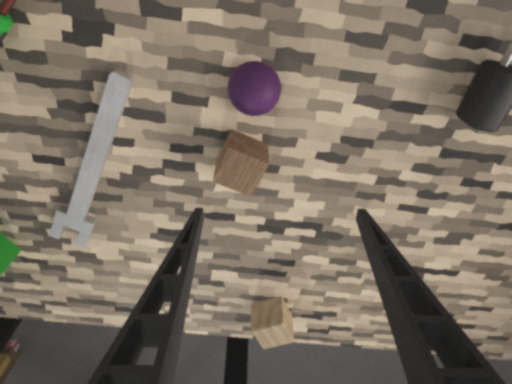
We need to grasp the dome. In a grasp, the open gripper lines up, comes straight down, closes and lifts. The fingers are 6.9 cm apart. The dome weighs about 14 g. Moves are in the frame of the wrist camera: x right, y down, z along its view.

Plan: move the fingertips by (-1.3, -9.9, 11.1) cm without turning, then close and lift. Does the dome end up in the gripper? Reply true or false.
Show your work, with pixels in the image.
Open fingertips: (207, 75) and (297, 75)
Their height above the table: 1.7 cm
Way in: clear.
The fingers overlap it by 0.2 cm from their tips.
They meet a corner or a slope.
That's too steep for friction to hold.
Answer: false

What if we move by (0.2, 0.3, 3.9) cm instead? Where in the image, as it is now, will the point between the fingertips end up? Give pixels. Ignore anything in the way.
(278, 215)

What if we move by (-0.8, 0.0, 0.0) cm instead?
(262, 213)

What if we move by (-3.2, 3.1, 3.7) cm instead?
(217, 264)

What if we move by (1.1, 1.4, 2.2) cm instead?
(298, 238)

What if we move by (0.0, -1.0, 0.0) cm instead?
(280, 191)

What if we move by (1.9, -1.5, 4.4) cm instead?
(308, 182)

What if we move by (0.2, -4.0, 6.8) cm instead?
(276, 145)

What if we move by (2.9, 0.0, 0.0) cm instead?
(344, 213)
